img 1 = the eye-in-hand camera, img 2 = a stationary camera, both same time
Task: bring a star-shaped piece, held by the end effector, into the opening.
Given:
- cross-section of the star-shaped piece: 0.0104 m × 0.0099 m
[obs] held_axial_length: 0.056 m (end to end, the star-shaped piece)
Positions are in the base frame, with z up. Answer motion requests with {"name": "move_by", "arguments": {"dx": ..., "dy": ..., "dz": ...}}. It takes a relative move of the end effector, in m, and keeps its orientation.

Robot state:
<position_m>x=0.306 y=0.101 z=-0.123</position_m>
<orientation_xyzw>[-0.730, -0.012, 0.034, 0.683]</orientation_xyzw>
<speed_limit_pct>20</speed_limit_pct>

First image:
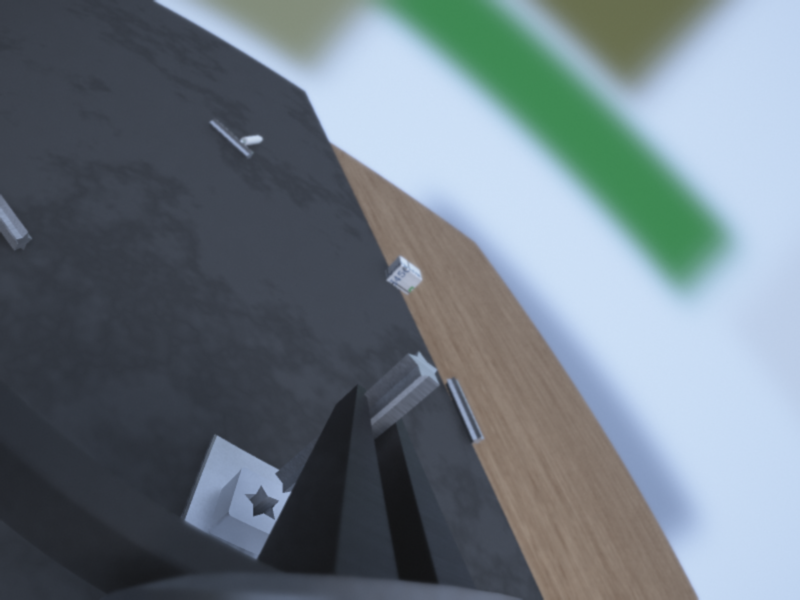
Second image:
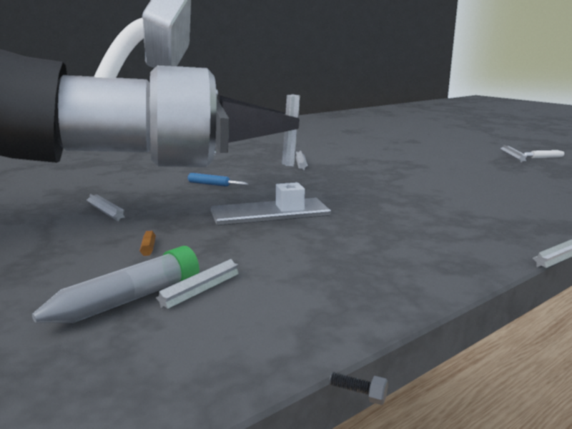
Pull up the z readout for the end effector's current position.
-0.123 m

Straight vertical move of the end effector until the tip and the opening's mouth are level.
{"name": "move_by", "arguments": {"dx": 0.000, "dy": 0.000, "dz": -0.019}}
